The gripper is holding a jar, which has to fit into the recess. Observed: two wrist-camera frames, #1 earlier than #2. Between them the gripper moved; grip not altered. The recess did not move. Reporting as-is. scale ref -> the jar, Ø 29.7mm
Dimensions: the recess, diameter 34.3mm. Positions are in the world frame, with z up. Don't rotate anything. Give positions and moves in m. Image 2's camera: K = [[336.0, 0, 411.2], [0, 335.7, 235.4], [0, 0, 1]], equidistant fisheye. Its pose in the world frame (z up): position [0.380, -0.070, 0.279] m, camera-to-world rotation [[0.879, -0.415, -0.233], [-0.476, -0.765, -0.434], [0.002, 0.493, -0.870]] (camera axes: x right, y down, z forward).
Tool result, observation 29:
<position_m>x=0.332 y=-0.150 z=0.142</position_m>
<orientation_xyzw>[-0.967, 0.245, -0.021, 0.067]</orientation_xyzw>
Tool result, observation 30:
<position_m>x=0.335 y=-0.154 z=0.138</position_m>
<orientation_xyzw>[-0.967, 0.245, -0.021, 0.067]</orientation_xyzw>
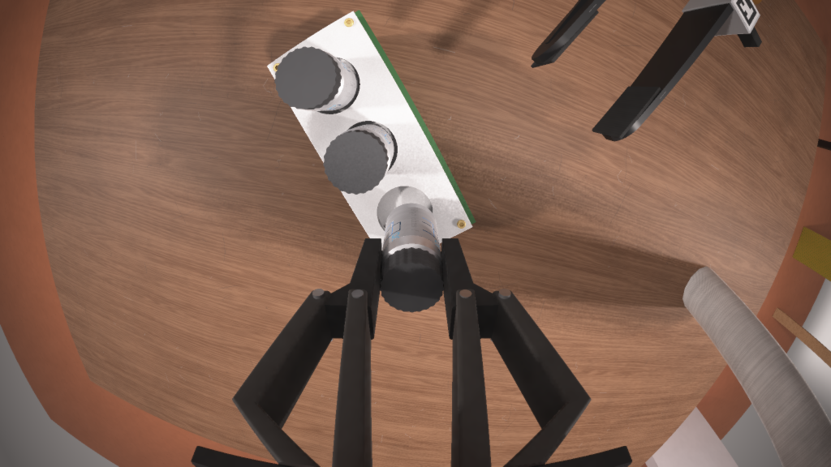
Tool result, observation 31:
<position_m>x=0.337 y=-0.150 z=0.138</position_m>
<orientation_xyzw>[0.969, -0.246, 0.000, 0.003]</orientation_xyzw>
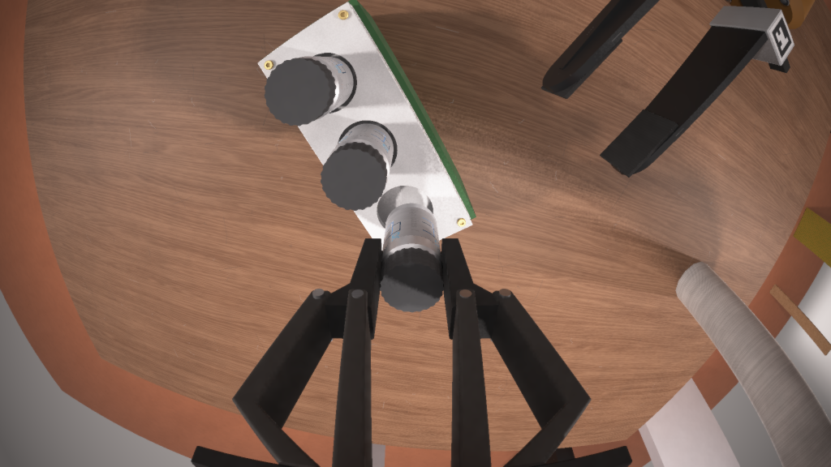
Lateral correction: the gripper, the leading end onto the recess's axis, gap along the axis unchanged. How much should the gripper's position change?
x=-0.001 y=0.006 z=0.000
